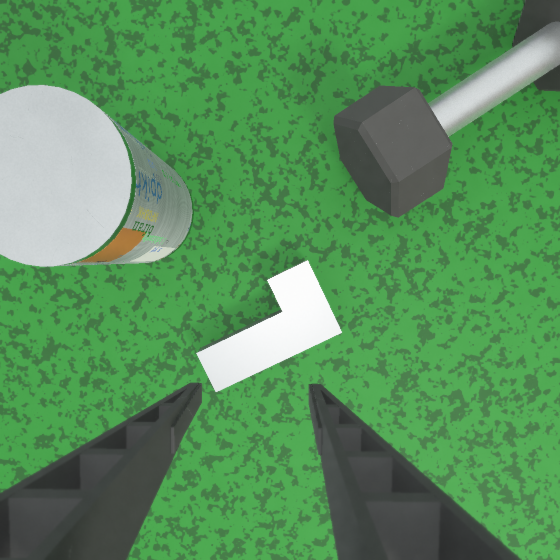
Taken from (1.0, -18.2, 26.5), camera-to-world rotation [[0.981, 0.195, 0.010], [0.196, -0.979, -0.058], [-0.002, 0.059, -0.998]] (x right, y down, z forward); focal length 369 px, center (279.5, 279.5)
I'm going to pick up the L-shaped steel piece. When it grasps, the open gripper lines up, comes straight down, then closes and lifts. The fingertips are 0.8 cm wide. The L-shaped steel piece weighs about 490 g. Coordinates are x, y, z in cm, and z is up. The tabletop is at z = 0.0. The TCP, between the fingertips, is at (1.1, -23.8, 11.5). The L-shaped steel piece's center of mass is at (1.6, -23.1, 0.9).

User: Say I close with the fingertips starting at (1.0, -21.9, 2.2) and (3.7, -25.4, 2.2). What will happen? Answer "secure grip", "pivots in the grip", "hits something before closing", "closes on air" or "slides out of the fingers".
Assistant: closes on air
